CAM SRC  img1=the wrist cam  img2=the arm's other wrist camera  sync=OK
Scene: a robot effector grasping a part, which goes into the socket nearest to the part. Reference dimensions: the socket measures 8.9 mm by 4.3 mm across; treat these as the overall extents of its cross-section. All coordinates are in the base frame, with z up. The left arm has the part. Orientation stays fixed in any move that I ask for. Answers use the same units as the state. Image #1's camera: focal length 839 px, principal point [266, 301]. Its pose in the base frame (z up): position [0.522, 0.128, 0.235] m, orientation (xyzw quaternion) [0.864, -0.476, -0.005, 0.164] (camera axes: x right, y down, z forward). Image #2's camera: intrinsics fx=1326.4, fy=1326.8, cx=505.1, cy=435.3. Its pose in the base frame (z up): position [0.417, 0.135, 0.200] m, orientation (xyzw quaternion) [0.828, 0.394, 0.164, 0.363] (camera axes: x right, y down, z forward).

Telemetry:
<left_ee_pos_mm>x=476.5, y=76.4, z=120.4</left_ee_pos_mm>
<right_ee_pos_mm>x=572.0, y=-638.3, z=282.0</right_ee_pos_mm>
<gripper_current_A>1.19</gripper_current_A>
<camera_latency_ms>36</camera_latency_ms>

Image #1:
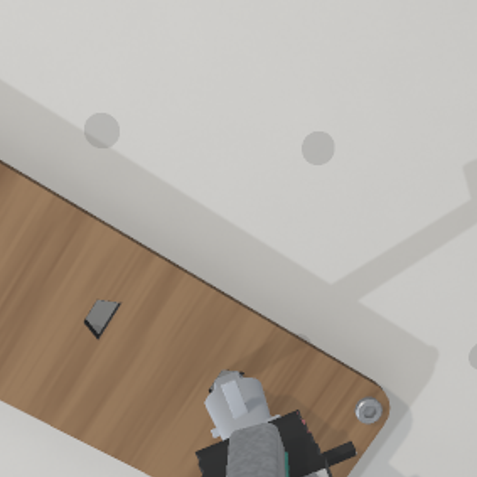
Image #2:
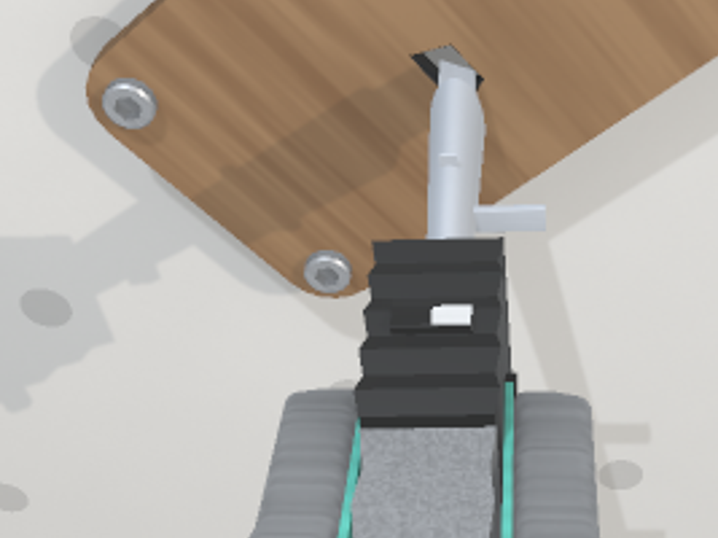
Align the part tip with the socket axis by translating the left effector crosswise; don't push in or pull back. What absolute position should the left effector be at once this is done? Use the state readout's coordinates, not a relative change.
x=475.1, y=76.4, z=120.4
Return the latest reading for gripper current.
1.19 A
